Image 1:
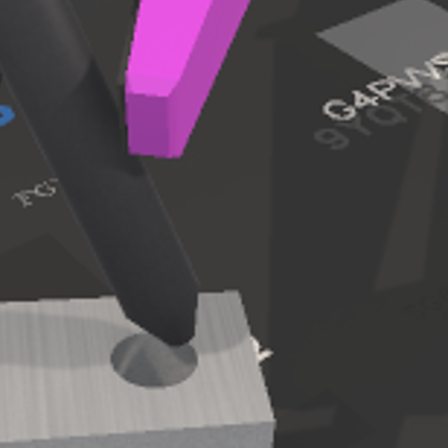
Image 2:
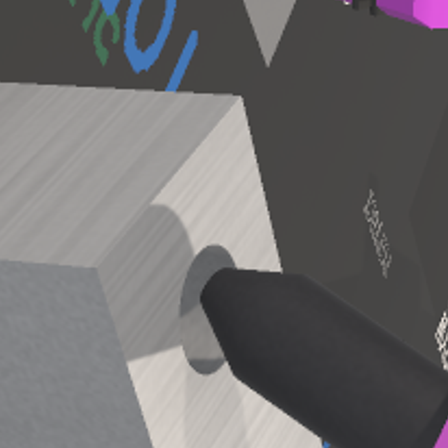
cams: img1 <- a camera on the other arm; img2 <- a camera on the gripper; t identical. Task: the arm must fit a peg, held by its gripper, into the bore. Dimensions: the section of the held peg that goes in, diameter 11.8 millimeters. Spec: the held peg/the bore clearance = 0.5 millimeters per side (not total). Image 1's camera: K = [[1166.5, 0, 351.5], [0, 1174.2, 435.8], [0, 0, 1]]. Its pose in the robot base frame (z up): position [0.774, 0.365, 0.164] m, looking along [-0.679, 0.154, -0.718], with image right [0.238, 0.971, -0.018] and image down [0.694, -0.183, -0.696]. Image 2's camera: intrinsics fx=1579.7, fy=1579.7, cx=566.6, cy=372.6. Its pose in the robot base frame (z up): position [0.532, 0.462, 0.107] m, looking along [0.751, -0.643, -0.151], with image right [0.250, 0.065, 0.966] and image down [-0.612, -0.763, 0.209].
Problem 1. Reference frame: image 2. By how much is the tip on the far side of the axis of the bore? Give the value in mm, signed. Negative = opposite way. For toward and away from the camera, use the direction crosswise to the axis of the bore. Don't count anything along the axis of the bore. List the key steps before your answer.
Image 2: tip at (214, 286), bore at (211, 309)
Image 1: tip at (181, 339), bore at (154, 359)
Let g be the gap along the axis, d the offset away from image 2's camera, and s the offset downward in image 2
s ≈ -2.3 mm
In image 2 it looks 0.1 mm out along the axis: 0.89 g + 0.45 d = 0.1
In image 1 it looks 3.0 mm out along the axis: 0.76 g - 0.56 d + 0.33 s = 3.0
Solving: g = 2.1 mm, d = -3.9 mm
Final answer: -3.9
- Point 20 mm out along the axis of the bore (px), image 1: (156, 246)
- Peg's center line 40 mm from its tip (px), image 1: (57, 83)
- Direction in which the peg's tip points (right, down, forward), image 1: [0.33, 0.79, 0.52]
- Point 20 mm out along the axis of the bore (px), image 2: (405, 327)
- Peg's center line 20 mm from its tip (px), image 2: (383, 404)
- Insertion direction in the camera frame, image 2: [-0.97, -0.09, 0.24]
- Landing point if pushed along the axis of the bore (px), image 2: (194, 284)
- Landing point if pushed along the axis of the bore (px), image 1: (181, 350)
